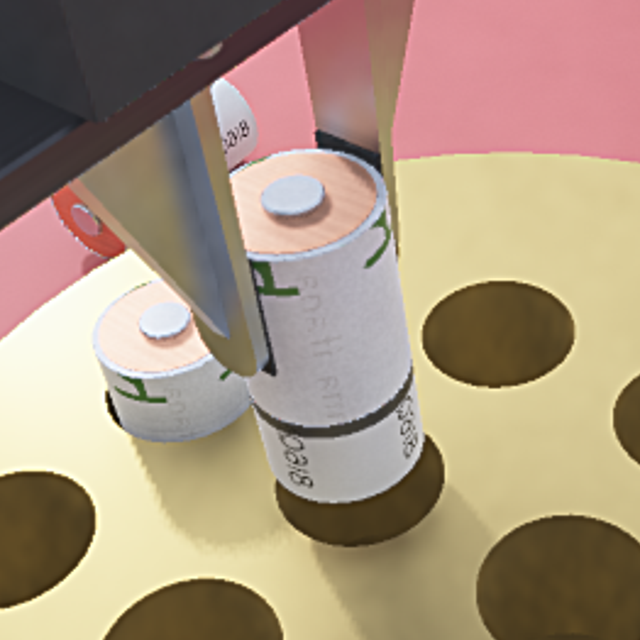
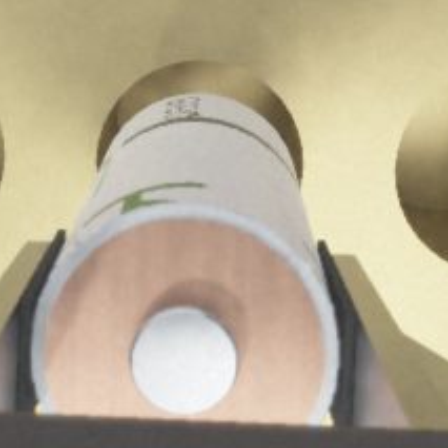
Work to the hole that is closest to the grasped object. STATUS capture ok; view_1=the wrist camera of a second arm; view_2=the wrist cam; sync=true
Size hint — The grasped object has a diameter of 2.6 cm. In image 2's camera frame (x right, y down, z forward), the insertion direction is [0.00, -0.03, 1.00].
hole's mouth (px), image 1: (360, 477)
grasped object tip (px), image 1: (345, 443)
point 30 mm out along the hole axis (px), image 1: (336, 352)
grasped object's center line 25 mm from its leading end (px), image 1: (322, 332)
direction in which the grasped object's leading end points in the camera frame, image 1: [0.08, 0.73, 0.68]
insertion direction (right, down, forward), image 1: [0.06, 0.71, 0.70]
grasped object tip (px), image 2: (198, 190)
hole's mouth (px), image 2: (199, 163)
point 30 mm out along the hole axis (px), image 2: (197, 222)
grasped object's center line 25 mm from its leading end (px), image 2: (192, 254)
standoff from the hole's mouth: 7 mm
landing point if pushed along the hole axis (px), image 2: (198, 177)
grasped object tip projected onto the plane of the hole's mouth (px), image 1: (351, 472)
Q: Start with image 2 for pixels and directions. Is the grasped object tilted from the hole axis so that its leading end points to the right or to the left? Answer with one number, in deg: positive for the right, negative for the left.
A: +1
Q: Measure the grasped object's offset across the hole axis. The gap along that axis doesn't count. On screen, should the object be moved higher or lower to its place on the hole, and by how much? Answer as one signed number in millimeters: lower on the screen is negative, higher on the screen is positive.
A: +2 mm
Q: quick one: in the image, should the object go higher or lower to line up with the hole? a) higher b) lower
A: a
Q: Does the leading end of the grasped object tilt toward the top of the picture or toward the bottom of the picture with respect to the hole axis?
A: up
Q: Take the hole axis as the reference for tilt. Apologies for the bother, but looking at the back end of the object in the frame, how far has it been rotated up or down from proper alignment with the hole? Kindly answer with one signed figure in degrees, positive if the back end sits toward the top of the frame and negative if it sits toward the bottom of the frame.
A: -2°
